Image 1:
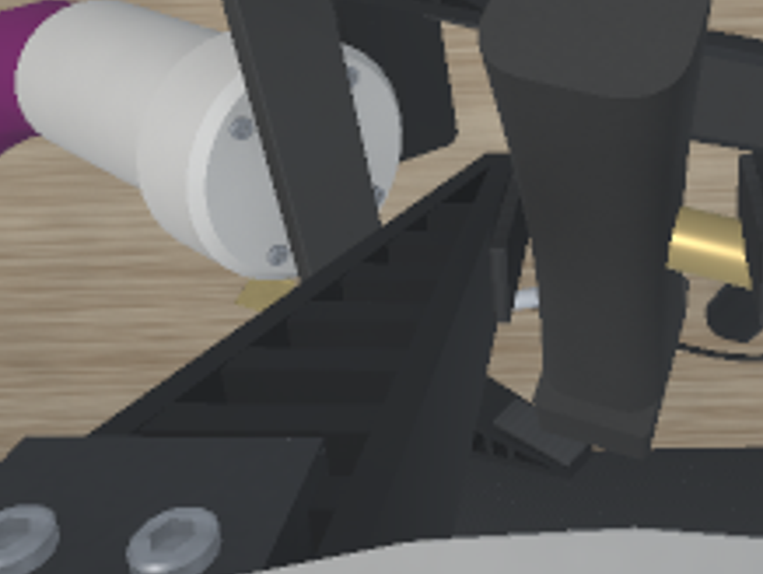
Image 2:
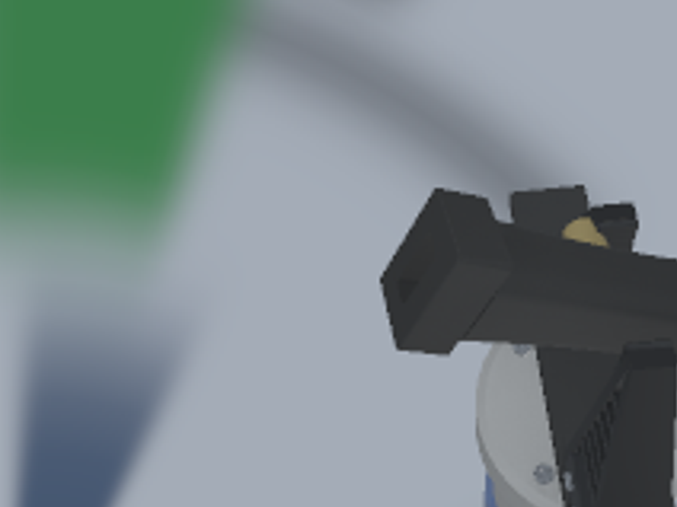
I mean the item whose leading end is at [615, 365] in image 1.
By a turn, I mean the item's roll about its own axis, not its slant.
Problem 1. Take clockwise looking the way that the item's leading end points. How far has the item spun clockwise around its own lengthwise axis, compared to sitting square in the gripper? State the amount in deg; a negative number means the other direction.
16

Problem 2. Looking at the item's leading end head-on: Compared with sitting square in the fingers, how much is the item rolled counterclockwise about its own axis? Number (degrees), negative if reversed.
16

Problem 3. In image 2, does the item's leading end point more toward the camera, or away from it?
toward
